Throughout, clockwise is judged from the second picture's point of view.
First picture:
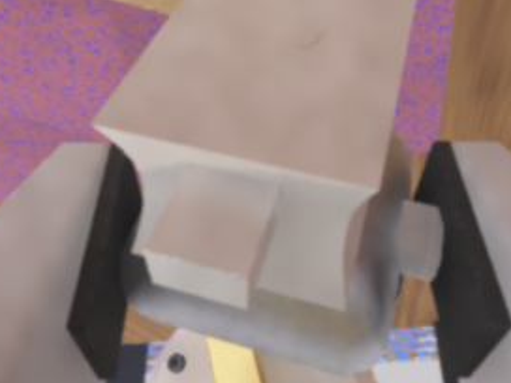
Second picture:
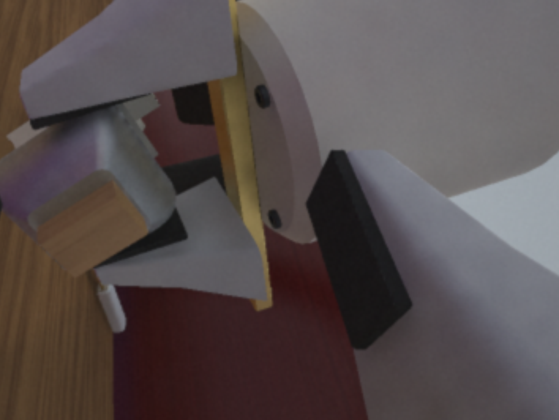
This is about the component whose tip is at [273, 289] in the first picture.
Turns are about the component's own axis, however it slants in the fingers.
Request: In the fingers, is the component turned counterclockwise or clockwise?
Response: counterclockwise
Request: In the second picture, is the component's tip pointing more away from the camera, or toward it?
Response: toward
